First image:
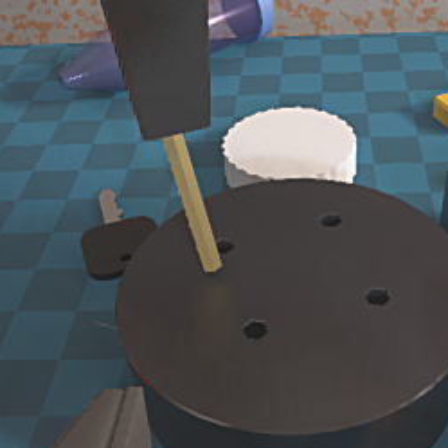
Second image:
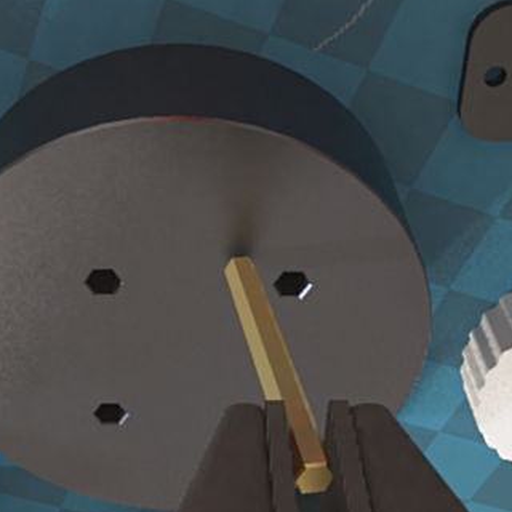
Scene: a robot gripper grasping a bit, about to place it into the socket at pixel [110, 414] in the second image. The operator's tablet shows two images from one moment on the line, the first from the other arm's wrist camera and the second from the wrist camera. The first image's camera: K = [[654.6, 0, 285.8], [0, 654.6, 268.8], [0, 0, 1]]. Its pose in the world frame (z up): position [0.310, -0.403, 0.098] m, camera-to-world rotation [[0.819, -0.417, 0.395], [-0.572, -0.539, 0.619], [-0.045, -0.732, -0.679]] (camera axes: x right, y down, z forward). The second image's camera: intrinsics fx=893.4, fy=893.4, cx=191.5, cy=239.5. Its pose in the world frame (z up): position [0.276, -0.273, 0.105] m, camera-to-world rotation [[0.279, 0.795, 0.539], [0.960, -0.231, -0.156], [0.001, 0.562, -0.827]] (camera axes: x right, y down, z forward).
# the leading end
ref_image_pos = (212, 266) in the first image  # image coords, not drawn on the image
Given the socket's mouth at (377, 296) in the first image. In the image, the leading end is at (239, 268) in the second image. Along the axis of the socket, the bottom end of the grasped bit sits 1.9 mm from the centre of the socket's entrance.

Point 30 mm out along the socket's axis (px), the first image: (384, 195)
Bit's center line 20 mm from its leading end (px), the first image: (191, 199)
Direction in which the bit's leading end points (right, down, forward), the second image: [-0.13, -0.48, 0.87]
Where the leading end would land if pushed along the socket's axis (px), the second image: (239, 261)
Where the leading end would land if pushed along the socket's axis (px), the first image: (213, 272)
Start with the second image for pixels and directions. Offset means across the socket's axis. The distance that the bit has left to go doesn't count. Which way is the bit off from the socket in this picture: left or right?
right
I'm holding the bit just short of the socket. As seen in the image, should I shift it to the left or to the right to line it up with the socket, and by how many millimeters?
To the left, 21.7 mm
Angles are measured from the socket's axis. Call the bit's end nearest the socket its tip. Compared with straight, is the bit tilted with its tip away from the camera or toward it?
It's tilted with its tip away from the camera.
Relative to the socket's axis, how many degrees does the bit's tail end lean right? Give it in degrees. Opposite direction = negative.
7.4
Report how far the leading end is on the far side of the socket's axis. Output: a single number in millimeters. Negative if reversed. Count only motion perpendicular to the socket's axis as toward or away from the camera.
-35.8
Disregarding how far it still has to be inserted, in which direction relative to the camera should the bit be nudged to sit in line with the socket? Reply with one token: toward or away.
away
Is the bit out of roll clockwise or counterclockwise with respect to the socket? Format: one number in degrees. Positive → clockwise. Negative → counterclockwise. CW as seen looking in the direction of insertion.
-0.8
